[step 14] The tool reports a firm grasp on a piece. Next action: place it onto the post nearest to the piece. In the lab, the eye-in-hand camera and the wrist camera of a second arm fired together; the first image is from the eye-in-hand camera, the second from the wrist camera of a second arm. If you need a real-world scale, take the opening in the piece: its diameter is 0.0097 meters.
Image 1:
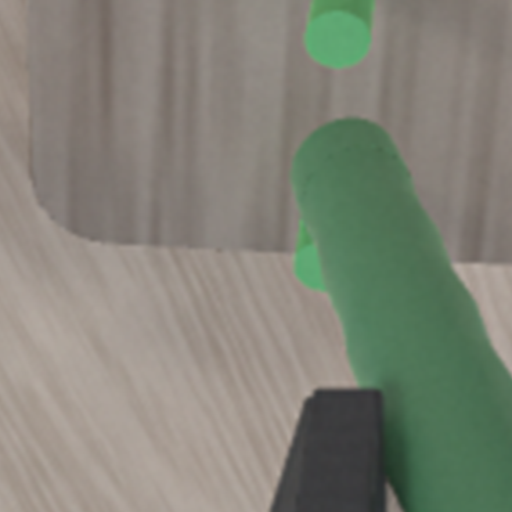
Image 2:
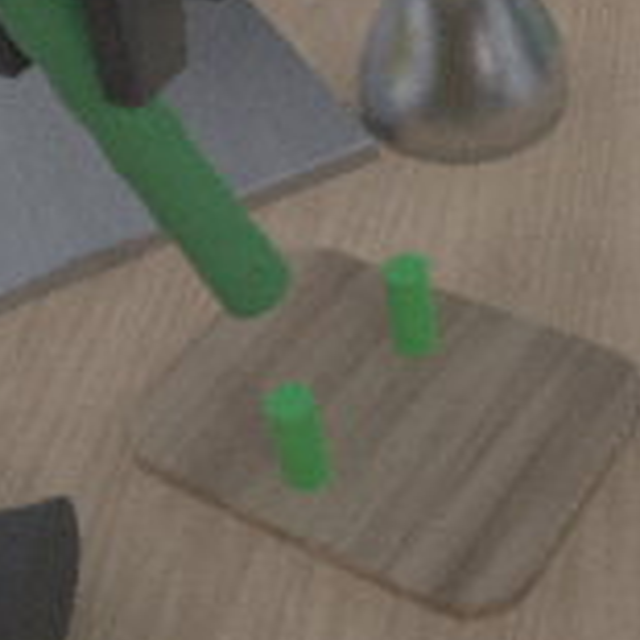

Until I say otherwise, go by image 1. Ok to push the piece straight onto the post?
No. Tilt the piece's tail end 13° to the left and 14° away from the viewer, pivoting on its leading end. Move the piece 3 mm to the left and 2 mm toward the viewer. Then slide it straight on.
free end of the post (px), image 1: [337, 39]
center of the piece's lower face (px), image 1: [345, 168]
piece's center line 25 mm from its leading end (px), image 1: [389, 274]
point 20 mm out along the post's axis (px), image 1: [324, 128]
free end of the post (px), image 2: [288, 401]
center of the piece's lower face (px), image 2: [257, 289]
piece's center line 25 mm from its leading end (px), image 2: [183, 192]
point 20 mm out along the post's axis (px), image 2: [270, 323]
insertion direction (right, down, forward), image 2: [0.05, 0.75, 0.65]
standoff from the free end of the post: 25 mm
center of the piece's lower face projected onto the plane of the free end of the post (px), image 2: [281, 388]
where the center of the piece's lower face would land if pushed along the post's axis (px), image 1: [359, 53]
